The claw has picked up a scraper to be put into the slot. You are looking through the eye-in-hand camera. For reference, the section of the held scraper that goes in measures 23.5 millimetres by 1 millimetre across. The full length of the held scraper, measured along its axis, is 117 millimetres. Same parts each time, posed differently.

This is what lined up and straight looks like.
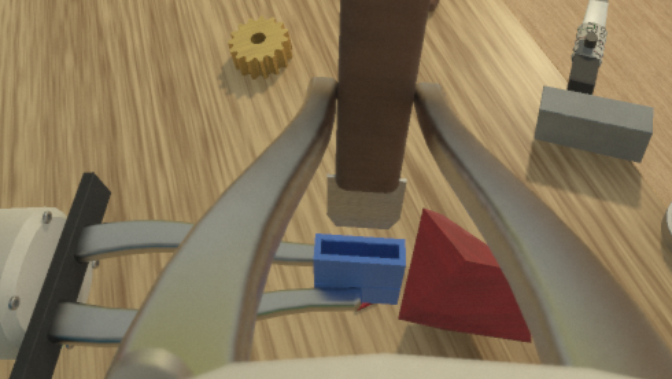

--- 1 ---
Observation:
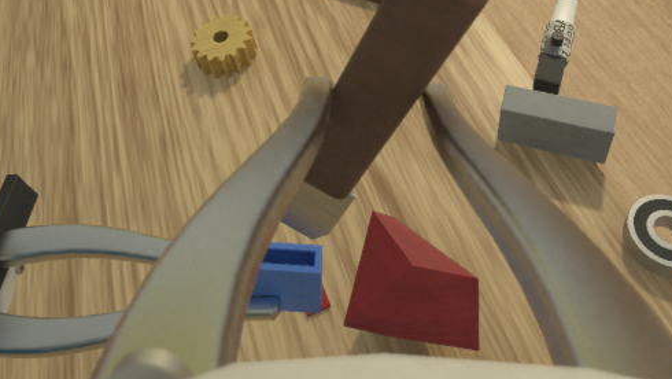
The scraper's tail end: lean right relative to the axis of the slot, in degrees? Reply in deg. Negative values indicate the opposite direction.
19

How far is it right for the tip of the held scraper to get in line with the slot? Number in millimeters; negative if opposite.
-6

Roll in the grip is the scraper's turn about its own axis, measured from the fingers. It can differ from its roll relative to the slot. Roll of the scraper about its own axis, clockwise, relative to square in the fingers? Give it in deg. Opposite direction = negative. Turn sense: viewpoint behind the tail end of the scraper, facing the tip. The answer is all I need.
18

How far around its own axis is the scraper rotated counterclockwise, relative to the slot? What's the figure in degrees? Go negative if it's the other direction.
-18

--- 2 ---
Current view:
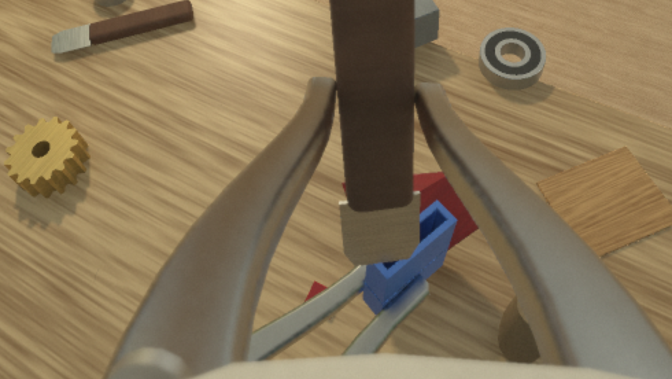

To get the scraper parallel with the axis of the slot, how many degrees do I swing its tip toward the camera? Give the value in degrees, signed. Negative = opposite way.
-8

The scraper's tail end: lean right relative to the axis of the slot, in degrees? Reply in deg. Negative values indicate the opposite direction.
-7

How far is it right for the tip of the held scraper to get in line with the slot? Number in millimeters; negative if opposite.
8

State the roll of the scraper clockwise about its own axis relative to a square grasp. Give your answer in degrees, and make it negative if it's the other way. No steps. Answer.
-10

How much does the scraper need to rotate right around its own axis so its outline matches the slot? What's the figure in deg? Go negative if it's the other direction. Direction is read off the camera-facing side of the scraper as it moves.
32

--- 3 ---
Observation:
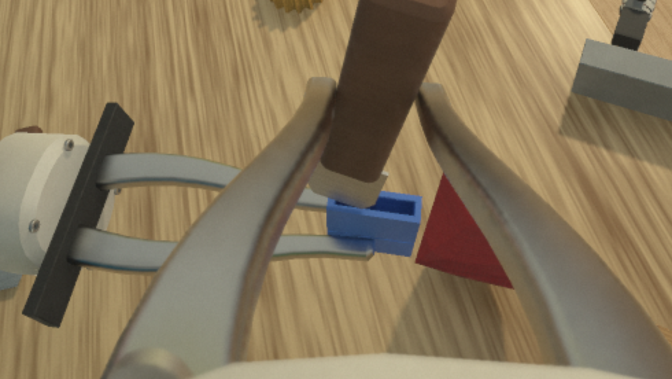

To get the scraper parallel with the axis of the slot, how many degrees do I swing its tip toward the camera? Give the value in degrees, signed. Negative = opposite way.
0

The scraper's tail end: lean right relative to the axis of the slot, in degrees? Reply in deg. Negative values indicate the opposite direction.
7

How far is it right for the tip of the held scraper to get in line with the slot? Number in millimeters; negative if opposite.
12

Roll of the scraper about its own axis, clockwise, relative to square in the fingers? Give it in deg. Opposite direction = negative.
13

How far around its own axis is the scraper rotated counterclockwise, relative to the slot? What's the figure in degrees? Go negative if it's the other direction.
-8

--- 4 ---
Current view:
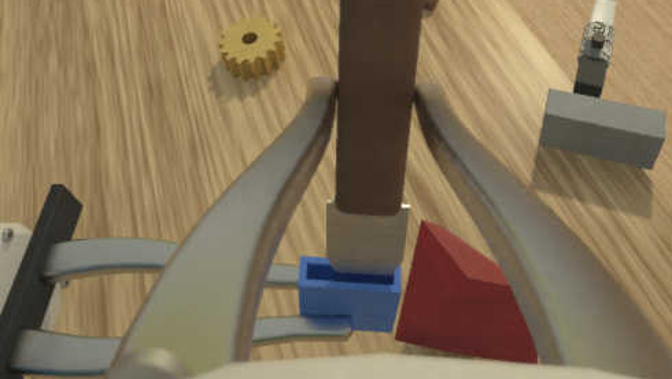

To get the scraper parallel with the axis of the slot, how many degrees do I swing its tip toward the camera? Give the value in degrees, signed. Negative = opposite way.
-13

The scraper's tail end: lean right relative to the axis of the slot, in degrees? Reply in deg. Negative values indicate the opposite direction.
-1

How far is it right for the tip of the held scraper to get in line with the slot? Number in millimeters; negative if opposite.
-4

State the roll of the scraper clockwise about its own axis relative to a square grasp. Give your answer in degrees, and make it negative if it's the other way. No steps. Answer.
0

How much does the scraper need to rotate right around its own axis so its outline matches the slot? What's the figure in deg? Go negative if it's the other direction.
0

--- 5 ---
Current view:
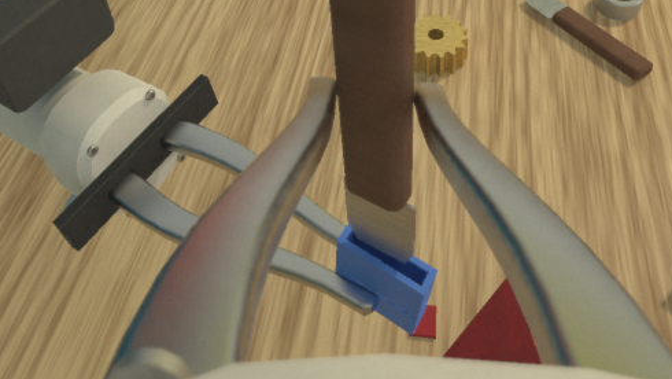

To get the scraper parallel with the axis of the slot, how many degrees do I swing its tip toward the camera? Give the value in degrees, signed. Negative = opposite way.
-5

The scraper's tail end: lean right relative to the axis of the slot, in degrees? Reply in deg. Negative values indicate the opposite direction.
-6

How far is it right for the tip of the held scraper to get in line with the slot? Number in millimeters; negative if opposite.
2

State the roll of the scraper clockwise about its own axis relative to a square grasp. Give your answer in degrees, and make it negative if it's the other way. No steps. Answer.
29

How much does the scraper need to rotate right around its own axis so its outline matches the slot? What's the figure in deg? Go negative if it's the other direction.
-1

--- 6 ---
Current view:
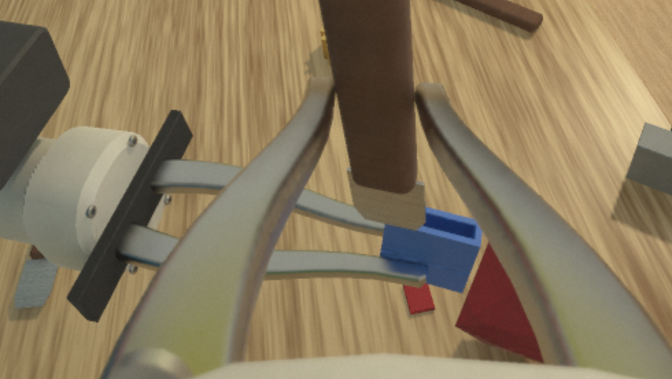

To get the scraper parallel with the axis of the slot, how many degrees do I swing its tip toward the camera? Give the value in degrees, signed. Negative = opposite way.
5

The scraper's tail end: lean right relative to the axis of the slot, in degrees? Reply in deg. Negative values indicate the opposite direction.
-7

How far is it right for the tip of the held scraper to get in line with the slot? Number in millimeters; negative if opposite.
14

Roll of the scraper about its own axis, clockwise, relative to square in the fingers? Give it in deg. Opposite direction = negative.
13

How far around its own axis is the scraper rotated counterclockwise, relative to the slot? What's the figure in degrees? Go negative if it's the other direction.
-1

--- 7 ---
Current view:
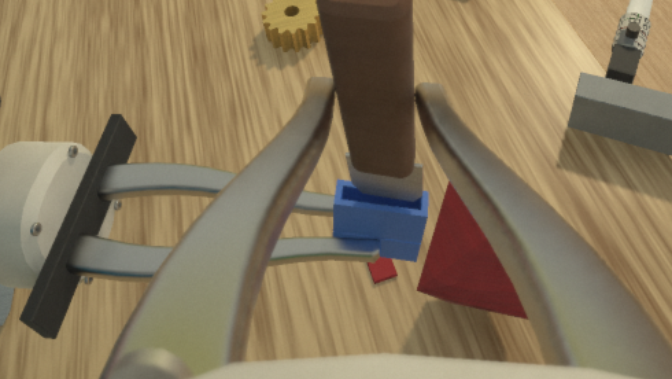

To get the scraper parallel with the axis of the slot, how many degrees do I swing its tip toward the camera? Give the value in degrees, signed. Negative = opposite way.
10

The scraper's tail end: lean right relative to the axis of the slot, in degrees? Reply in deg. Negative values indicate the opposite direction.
-5

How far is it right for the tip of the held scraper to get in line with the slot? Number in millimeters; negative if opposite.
-2

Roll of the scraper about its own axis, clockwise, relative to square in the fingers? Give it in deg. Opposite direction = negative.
8

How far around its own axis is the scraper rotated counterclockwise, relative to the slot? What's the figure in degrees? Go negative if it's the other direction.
-4
